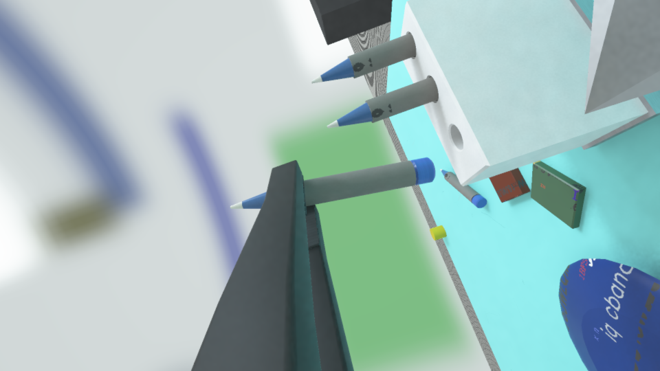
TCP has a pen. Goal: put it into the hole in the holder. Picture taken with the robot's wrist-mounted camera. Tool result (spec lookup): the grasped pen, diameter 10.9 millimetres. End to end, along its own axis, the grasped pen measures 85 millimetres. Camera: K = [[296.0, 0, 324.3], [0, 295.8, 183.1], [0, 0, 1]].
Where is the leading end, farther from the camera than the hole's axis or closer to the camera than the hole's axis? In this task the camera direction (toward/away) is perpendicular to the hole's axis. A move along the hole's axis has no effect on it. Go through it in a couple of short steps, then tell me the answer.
Leading end at x=431, y=169, hole at x=455, y=137
Gap along the axis ≈ 16.3 mm
Pushed straight in, it lands at x=468, y=156
Its miss has a component of 5.7 px closer to the camera
Scale that way ≈ 0.97 px/mm
Offset = 5.7 / 0.97 = 5.9 mm
Answer: closer
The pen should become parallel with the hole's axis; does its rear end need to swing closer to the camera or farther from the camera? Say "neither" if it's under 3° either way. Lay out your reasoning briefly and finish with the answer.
If it were straight, the pen would be seen about 74° from end-on
It's seen about 69° from end-on
Its rear end leans 74 - 69 = 5° closer to the camera, so its leading end points farther from the camera
Answer: farther
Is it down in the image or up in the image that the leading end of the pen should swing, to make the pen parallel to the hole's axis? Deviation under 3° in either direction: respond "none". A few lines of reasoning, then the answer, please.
Leading end at x=431, y=169
50 mm back along its center line: x=314, y=191
If it were straight, that would be at x=319, y=207
The difference has a component of 17.0 px up in the image
At about 2.35 px/mm, that's 17.0 / 2.35 = 7.2 mm
Its rear end leans asin(7.2 / 50) = 8° that way, so its leading end points down in the image
Answer: up
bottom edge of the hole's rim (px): x=460, y=150
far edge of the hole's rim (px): x=450, y=140
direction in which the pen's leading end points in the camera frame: [0.98, -0.19, 0.02]
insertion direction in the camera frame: [0.94, -0.33, -0.06]
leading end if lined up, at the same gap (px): x=420, y=150
